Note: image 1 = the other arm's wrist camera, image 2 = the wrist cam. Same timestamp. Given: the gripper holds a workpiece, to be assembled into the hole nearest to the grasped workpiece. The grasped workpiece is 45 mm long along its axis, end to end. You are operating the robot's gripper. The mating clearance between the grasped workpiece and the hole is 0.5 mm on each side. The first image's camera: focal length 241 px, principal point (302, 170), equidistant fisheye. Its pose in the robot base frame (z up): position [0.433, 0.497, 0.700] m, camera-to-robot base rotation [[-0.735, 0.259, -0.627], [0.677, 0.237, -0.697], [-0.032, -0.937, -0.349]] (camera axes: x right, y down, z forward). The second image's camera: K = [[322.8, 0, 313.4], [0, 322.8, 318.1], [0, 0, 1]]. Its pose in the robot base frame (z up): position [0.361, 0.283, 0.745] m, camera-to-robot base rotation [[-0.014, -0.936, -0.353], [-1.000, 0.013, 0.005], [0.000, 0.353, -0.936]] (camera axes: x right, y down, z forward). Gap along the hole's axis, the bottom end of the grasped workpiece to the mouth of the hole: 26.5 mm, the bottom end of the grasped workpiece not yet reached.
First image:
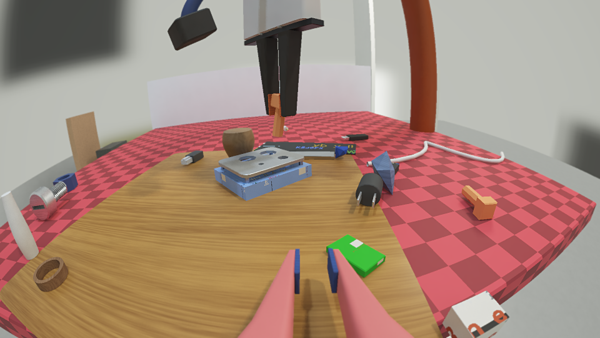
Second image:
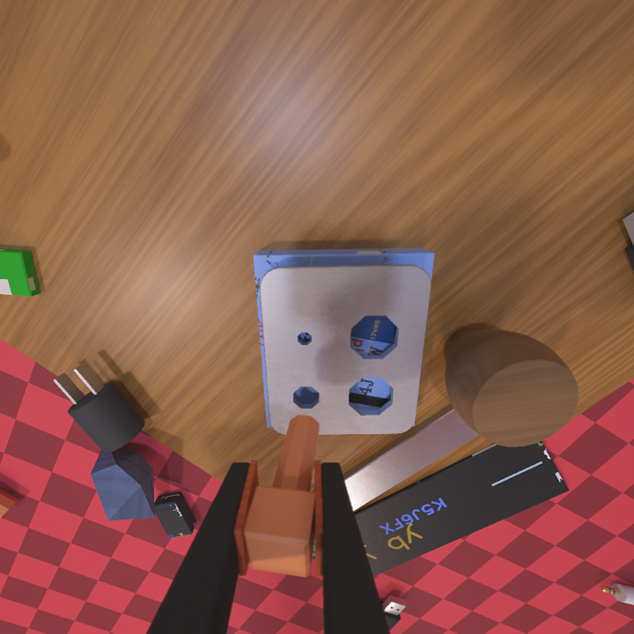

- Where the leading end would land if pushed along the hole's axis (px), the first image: (278, 158)
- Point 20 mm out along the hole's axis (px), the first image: (281, 140)
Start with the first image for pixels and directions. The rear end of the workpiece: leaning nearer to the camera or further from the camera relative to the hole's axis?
Nearer
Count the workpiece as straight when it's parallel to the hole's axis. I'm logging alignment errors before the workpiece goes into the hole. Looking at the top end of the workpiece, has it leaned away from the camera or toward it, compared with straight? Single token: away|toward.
toward
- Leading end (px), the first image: (277, 135)
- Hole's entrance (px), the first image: (282, 157)
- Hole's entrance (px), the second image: (306, 397)
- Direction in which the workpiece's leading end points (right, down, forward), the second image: [0.13, -0.46, 0.88]
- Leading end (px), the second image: (304, 425)
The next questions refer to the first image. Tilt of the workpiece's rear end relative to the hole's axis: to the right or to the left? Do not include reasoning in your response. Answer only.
Right
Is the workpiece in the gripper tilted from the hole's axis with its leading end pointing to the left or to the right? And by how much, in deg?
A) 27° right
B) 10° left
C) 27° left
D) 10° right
B
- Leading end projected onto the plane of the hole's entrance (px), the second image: (306, 387)
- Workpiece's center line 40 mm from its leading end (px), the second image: (281, 538)
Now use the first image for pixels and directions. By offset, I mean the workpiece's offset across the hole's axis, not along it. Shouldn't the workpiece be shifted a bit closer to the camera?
No
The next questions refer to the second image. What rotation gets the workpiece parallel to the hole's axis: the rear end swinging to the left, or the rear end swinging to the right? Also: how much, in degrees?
Right, 7°
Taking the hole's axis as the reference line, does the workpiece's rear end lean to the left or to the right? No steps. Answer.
Left
